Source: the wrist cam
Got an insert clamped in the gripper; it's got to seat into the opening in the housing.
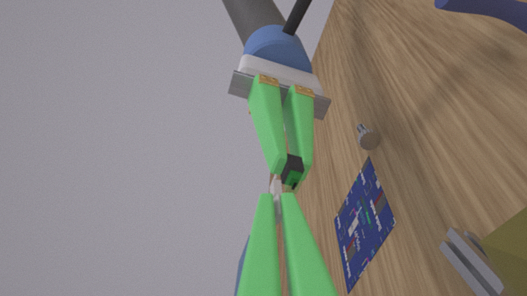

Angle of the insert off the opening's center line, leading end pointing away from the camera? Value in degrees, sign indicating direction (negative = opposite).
0.0
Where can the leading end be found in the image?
(274, 176)
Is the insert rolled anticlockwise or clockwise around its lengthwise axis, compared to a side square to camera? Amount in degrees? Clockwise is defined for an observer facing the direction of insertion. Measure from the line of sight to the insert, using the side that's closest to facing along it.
Unclear from this view: probably between 47.0° clockwise and 10.0° clockwise. A closer look or another angle would help.
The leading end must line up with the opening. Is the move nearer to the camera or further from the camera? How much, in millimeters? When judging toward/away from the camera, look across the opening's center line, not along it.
8.6 mm further
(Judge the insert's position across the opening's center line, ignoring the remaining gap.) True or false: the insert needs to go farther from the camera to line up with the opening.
True
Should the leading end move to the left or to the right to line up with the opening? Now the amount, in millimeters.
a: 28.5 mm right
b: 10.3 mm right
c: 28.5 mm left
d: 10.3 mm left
b
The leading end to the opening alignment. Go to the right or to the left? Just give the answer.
right
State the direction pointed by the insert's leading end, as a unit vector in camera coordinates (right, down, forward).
[-0.02, -0.53, 0.85]
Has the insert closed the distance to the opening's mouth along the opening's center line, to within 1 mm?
yes
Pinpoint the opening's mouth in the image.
(294, 186)
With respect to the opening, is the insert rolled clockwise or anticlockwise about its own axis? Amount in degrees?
Hard to tell from this view: somewhere between 25.0° clockwise and 12.0° anticlockwise. A closer look or another angle would help.
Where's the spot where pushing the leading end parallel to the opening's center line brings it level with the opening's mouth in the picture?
(274, 176)
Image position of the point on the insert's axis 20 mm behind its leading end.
(276, 200)
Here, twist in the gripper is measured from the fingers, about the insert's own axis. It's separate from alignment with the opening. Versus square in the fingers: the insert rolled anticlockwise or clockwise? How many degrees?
Unclear from this view: somewhere between 29.0° clockwise and 8.0° anticlockwise. A closer look or another angle would help.
